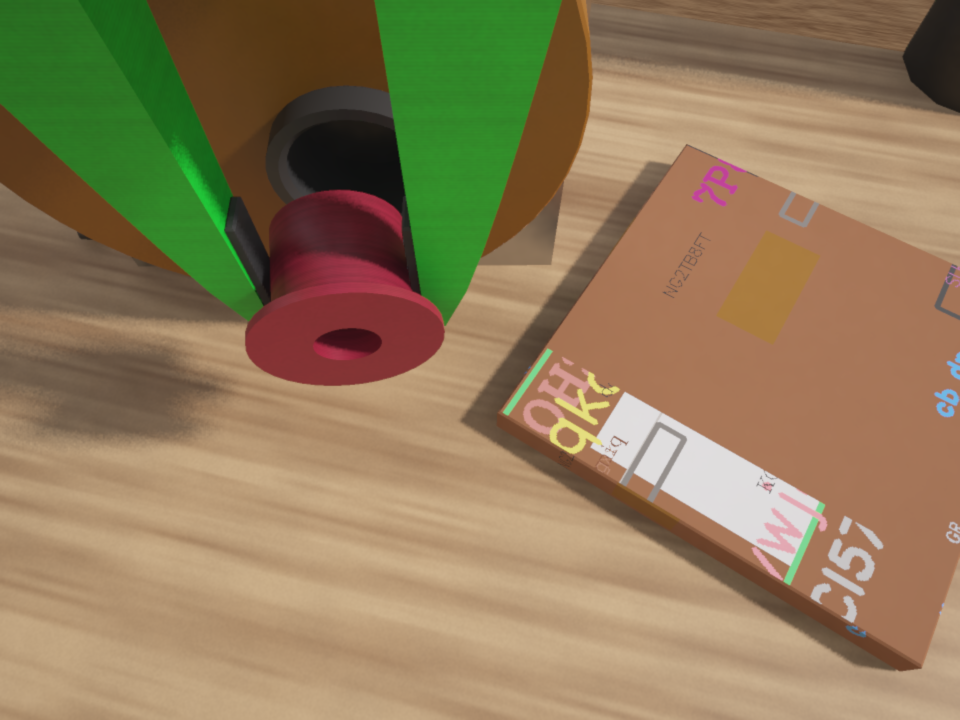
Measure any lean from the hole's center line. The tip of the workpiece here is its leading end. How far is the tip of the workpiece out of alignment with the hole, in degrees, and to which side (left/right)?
9 degrees, left
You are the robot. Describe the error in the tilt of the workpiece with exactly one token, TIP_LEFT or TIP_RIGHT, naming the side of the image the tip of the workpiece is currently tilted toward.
TIP_LEFT
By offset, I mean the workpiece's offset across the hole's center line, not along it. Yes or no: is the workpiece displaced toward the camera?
No
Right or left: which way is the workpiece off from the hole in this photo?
It's off to the left.
